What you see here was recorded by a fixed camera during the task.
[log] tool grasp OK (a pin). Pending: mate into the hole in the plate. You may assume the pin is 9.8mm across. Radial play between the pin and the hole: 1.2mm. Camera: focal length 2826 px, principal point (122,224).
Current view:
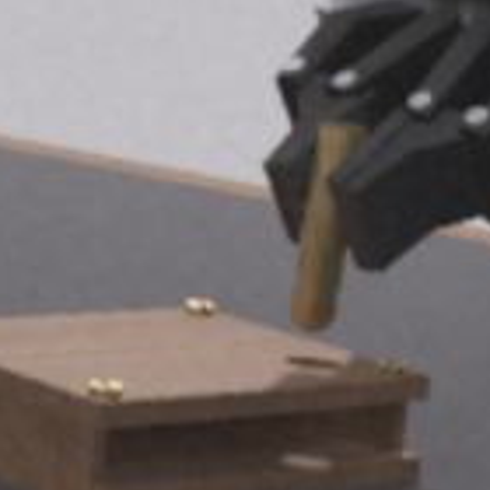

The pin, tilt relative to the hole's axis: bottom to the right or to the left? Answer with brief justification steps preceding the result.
Bottom at (309,332)
30 mm back along its center line: (332,192)
If it were straight, that would be at (325,190)
The difference has a component of 7.4 px to the right
At about 4.85 px/mm, that's 7.4 / 4.85 = 1.5 mm
Its upper end leans asin(1.5 / 30) = 3° that way, so its bottom points to the left
So: Left
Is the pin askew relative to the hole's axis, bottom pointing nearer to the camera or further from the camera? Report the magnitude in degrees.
Further, 2°
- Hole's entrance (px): (313,362)
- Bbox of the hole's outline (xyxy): [284, 356, 342, 369]
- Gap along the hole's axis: 7.0 mm
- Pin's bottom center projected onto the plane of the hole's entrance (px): (306,364)
